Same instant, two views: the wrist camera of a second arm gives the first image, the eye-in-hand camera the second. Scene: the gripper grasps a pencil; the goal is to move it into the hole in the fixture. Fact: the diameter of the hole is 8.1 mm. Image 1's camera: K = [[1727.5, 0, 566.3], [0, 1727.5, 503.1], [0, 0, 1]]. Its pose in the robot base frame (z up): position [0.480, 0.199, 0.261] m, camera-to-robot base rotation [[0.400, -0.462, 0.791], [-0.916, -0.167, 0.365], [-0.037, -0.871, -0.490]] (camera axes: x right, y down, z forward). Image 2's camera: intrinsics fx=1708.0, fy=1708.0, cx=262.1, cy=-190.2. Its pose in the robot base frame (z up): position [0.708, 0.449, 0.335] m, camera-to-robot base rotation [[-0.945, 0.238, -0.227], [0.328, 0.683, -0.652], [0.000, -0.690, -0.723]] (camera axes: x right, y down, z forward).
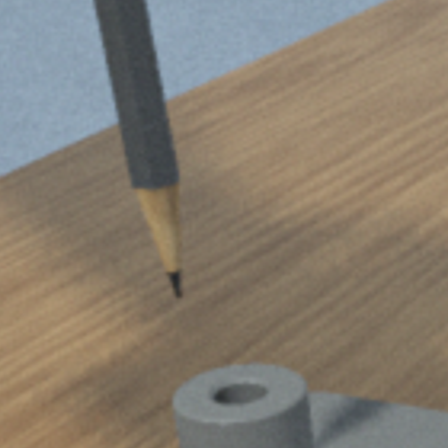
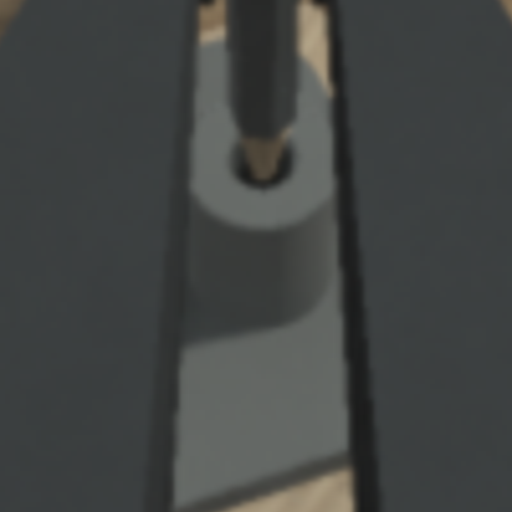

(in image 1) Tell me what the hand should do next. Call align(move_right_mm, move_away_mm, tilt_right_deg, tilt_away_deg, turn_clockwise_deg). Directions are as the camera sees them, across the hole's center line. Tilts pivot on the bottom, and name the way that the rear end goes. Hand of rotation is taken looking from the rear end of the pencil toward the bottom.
align(6.7, -9.6, 2, -3, 0)
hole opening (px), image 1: (239, 390)
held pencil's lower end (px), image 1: (179, 297)
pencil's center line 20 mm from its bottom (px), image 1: (152, 165)
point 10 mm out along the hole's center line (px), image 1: (231, 328)
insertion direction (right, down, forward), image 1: [0.04, 0.87, 0.49]
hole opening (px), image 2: (260, 157)
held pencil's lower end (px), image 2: (263, 188)
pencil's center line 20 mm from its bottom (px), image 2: (262, 100)
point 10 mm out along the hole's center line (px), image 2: (260, 112)
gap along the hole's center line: 12.1 mm
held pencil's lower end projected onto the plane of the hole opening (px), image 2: (263, 242)
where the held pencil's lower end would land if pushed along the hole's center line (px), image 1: (190, 370)
